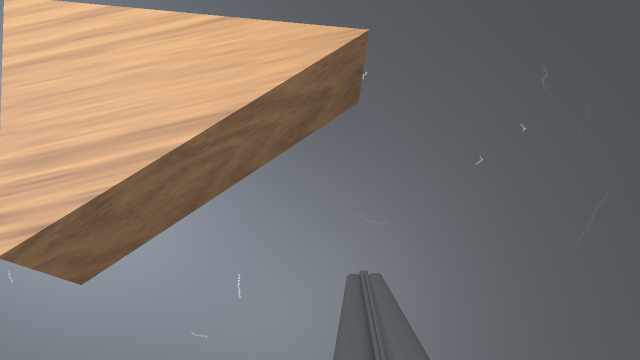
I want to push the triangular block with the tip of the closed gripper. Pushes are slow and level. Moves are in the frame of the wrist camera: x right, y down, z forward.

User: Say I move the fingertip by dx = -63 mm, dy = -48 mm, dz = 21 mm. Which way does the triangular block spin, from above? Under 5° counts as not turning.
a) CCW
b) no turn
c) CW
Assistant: b
